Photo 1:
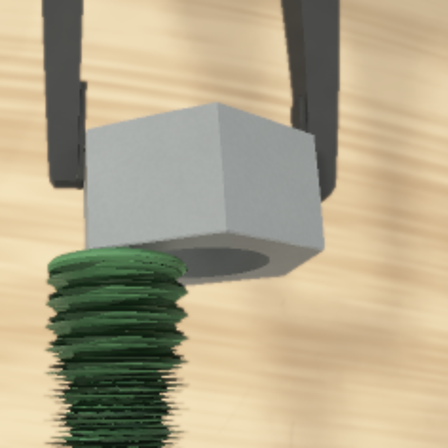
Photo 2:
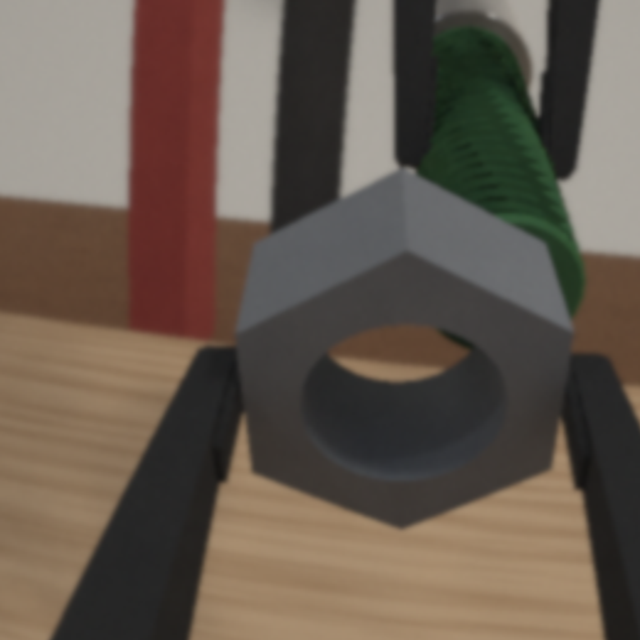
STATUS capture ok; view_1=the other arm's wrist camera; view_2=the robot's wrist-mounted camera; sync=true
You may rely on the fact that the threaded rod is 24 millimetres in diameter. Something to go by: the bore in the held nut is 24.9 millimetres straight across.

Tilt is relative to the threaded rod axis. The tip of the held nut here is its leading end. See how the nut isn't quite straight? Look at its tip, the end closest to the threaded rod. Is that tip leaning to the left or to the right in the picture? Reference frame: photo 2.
Left
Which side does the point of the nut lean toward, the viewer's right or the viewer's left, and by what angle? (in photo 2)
The viewer's left, 2°
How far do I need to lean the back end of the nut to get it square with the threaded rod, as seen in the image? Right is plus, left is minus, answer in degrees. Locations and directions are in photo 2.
-2°
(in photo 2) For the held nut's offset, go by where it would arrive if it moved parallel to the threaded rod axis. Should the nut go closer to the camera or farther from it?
Closer
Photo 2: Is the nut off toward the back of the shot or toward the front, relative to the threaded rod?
Toward the back
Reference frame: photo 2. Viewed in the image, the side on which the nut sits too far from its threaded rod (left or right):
Left
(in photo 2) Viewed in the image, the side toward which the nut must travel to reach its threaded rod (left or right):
Right
